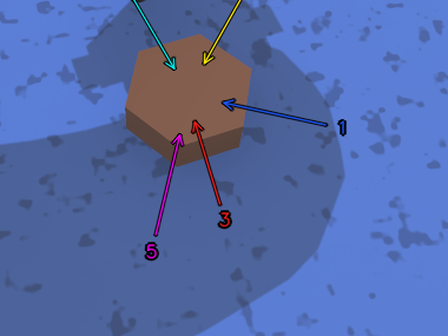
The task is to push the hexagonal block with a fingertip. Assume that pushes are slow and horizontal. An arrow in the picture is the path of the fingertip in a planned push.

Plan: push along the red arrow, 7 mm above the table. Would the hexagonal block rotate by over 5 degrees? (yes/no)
no

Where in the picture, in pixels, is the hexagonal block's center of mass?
(188, 98)

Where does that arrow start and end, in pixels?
From (220, 204) to (194, 121)
